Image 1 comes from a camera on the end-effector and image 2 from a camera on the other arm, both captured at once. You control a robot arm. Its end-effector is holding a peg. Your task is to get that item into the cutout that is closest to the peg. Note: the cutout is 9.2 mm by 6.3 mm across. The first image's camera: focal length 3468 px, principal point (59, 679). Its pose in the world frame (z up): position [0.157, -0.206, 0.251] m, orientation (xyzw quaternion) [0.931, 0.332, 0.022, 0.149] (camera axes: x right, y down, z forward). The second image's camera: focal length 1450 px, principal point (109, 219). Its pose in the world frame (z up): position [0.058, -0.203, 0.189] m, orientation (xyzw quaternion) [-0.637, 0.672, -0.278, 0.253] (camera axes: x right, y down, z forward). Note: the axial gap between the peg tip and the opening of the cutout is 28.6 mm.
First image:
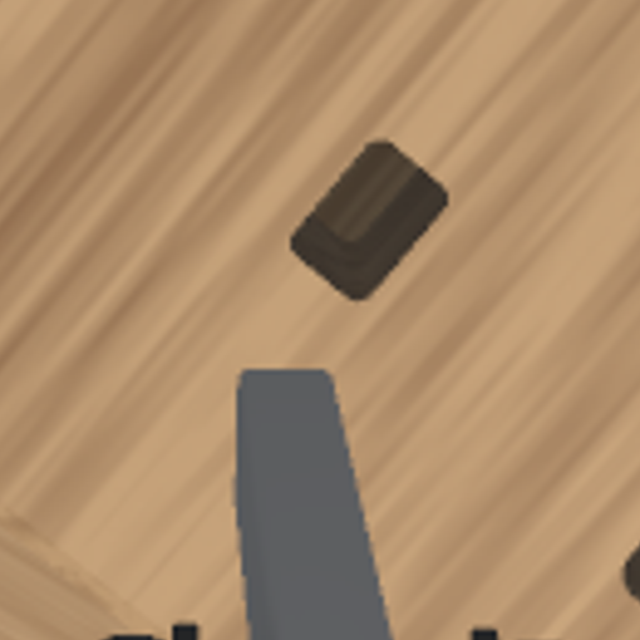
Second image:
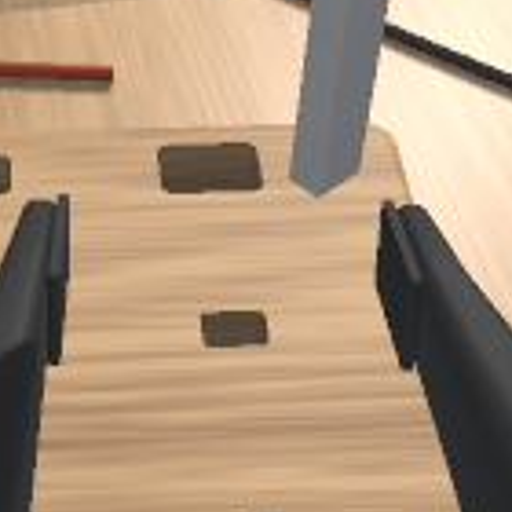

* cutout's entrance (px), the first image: (368, 221)
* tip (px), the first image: (283, 439)
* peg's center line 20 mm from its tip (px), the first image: (300, 544)
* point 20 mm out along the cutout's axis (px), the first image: (378, 279)
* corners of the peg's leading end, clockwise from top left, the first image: (237, 367), (333, 369), (327, 510), (234, 509)
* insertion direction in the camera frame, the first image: [0.06, -0.29, 0.95]
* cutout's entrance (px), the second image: (234, 328)
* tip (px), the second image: (324, 175)
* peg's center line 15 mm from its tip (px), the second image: (338, 78)
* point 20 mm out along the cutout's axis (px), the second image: (246, 228)
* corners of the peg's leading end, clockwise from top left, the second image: (286, 178), (330, 151), (361, 171), (317, 199)
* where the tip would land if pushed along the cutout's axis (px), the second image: (299, 323)
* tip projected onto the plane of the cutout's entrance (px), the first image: (281, 337)
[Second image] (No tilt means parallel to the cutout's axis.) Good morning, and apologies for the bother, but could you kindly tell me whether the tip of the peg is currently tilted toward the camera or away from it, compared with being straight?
Toward
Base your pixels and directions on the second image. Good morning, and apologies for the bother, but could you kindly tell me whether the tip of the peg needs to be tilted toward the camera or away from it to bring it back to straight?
Away
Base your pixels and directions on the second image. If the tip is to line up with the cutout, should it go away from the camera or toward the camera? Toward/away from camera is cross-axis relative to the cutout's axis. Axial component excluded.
toward
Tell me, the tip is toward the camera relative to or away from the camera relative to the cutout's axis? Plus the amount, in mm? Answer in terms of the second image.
3 mm away
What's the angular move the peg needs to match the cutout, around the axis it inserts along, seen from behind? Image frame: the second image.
38 degrees clockwise
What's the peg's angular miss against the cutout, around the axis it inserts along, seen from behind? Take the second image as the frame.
38 degrees counterclockwise
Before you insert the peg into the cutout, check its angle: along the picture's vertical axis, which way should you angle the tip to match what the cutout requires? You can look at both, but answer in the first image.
Down
